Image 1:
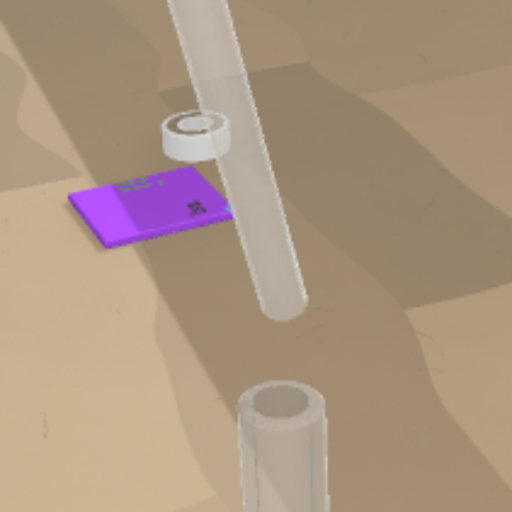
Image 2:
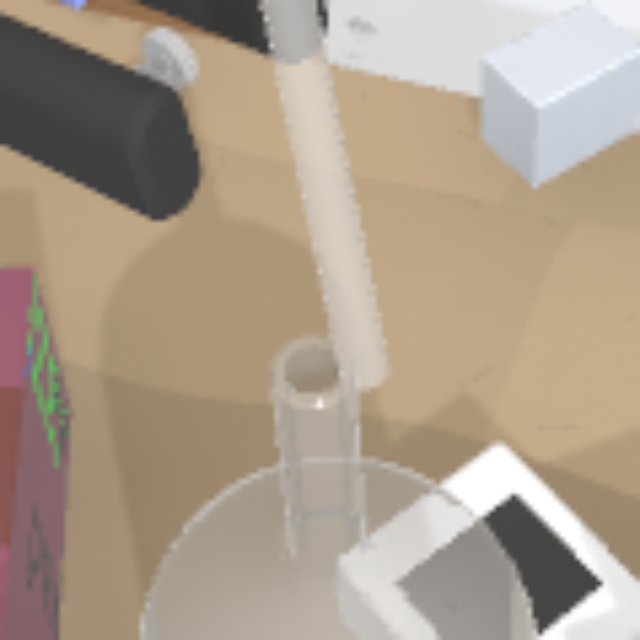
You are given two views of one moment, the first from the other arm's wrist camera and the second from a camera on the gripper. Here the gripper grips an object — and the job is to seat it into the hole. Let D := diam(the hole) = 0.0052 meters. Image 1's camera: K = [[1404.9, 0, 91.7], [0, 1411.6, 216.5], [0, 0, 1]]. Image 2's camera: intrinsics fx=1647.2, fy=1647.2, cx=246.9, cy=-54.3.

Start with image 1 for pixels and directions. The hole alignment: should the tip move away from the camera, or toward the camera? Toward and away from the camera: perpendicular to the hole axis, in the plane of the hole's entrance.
Toward
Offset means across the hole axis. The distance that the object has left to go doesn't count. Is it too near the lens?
No
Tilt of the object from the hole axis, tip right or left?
Right
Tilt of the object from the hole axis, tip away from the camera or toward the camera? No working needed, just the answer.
Away
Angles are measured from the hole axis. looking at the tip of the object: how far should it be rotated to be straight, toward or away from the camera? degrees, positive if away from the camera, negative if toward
-17°
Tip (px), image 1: (284, 303)
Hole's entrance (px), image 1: (280, 401)
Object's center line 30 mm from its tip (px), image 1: (211, 49)
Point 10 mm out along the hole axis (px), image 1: (276, 305)
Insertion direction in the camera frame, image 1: [0.10, 0.89, 0.44]
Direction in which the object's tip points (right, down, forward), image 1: [0.28, 0.70, 0.66]
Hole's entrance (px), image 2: (312, 369)
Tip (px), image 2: (364, 373)
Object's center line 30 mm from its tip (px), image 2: (302, 72)
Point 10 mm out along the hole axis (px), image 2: (306, 303)
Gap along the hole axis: 6.2 mm
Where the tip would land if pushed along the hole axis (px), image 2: (366, 413)
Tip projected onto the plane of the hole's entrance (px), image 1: (287, 360)
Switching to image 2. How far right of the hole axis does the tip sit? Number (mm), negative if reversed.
4.6
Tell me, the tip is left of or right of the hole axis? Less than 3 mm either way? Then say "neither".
Right
